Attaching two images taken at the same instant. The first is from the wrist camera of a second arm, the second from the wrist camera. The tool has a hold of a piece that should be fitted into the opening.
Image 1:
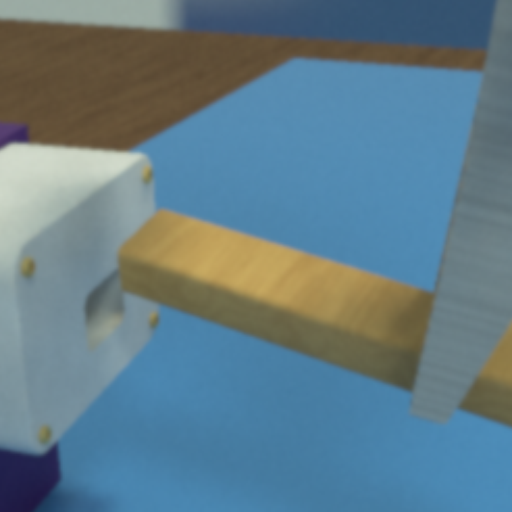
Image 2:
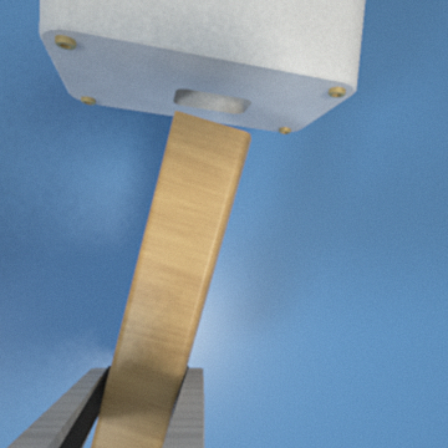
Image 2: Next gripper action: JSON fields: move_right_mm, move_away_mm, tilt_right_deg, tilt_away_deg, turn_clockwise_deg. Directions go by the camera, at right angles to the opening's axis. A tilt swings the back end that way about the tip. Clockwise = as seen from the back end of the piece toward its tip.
{"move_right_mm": -1.2, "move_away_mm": 17.1, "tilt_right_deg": 12, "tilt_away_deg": -5, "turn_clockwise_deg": 14}
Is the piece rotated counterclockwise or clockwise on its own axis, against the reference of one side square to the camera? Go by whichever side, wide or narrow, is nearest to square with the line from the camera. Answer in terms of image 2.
counterclockwise
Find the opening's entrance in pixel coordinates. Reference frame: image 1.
(105, 309)
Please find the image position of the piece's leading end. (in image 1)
(142, 249)
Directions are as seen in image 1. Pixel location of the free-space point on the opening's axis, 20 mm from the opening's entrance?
(181, 319)
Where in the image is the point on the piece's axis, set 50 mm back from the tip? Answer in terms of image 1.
(337, 313)
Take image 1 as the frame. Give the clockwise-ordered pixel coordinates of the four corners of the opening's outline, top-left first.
(83, 298), (121, 263), (125, 319), (88, 355)
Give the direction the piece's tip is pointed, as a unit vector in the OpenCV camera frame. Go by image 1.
[-0.84, -0.33, 0.43]
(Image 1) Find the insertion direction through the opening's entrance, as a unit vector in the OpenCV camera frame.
[-0.93, -0.15, 0.35]
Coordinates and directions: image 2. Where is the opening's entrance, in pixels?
(211, 102)
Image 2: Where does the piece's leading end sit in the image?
(214, 126)
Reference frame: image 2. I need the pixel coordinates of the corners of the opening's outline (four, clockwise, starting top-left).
(176, 87), (254, 100), (242, 115), (172, 104)
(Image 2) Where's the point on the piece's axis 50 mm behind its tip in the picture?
(165, 309)
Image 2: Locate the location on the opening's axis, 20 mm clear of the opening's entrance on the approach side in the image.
(207, 171)
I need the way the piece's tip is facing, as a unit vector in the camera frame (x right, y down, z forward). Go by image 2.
[0.28, -0.95, -0.16]
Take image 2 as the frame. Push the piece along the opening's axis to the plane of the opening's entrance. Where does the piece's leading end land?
(217, 80)
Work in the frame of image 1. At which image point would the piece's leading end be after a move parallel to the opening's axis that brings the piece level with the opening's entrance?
(98, 244)
